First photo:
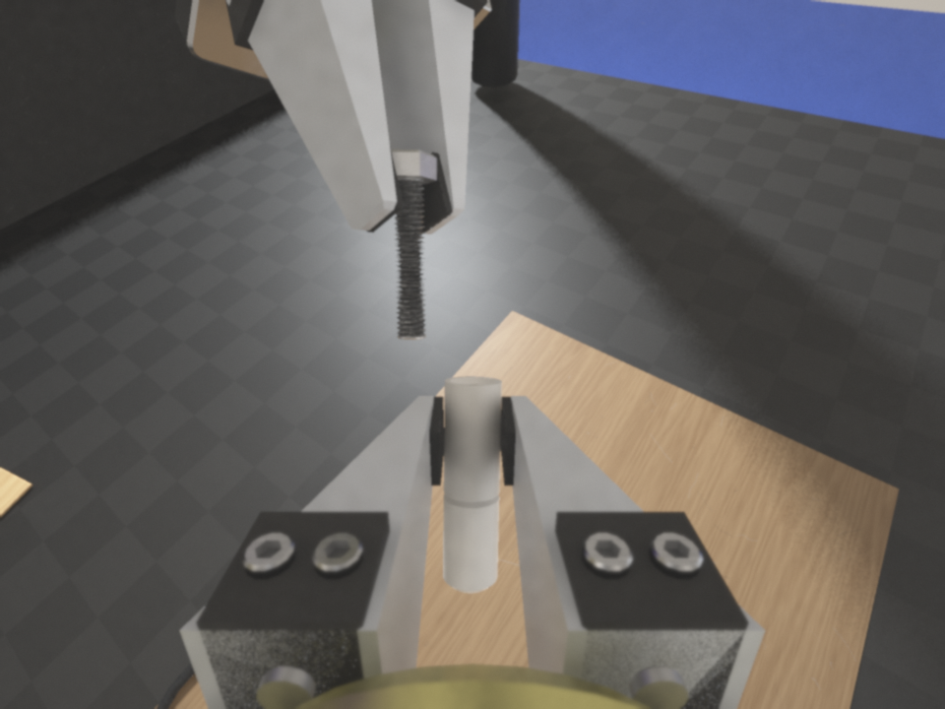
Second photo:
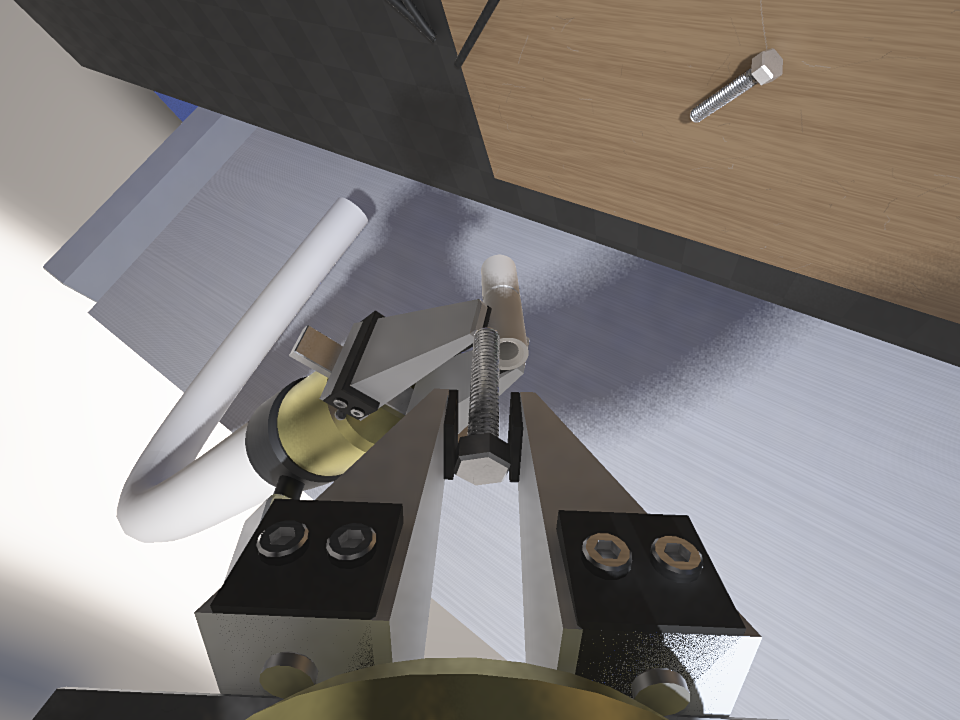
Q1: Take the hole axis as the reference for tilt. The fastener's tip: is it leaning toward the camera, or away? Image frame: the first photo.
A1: away

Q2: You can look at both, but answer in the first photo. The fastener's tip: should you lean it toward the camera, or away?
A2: toward

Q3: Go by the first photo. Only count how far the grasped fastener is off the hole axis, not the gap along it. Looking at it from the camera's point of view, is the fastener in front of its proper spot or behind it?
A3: behind

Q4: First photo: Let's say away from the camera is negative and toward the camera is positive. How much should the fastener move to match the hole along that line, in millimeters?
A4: +8 mm

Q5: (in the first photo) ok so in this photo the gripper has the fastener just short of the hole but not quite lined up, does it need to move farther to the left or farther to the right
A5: farther to the right

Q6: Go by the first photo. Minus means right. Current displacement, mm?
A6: 16 mm

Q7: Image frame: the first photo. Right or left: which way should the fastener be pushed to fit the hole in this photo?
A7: It should be pushed to the right.
